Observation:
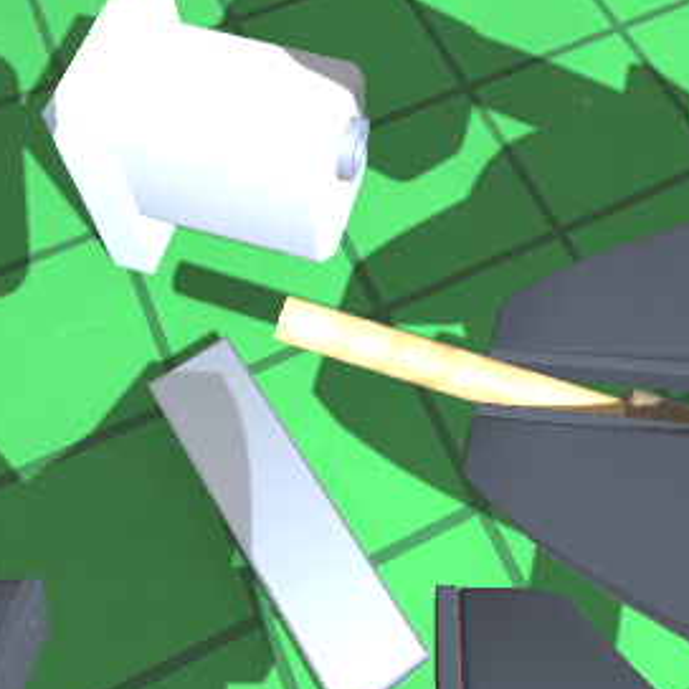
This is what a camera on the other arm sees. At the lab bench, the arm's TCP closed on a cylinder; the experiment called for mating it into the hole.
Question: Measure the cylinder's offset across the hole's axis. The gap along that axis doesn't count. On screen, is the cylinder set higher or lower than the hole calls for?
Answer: lower
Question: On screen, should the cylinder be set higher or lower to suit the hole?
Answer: higher
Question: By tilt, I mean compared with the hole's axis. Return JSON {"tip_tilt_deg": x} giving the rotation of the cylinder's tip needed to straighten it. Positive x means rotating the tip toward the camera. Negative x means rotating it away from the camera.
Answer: {"tip_tilt_deg": -5.7}
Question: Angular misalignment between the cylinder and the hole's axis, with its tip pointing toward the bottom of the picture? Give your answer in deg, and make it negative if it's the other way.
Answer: -2.6
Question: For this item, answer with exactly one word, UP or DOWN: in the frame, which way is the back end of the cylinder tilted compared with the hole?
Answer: DOWN
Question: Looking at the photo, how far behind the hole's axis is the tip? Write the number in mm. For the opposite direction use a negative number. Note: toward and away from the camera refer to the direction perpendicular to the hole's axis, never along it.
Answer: -31.7
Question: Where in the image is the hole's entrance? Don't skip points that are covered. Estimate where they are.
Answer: (359, 150)
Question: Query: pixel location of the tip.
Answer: (282, 317)
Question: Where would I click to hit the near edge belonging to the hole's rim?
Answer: (355, 147)
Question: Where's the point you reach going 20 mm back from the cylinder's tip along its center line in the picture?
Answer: (427, 362)
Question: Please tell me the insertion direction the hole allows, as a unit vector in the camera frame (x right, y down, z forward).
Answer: [-0.96, -0.23, 0.14]
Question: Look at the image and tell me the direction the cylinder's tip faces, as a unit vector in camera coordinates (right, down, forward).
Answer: [-0.96, -0.29, 0.05]
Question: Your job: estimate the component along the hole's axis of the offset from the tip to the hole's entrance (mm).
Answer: 1.4 mm
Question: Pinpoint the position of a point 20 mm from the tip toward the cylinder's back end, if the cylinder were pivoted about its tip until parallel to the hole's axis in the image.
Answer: (428, 357)
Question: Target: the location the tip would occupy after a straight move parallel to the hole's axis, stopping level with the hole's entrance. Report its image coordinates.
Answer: (272, 314)
